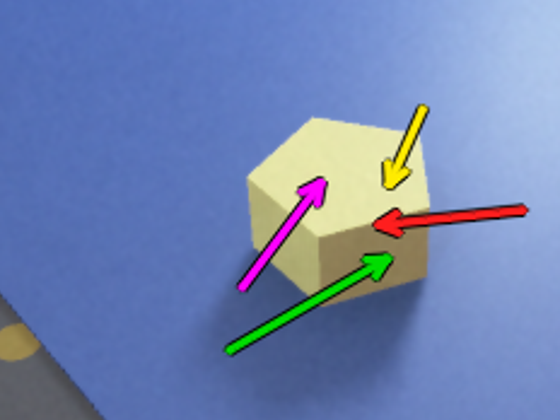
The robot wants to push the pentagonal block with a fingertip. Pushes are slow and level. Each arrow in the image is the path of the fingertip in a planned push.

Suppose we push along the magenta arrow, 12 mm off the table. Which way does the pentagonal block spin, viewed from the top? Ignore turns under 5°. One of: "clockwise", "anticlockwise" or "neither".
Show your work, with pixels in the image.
The push goes from (242, 287) to (321, 182).
In the image, it goes mostly up.
The center of mass is at (346, 208).
The push's line passes left of the center of mass.
Pushing up, left of the center of mass, turns it clockwise.
Answer: clockwise
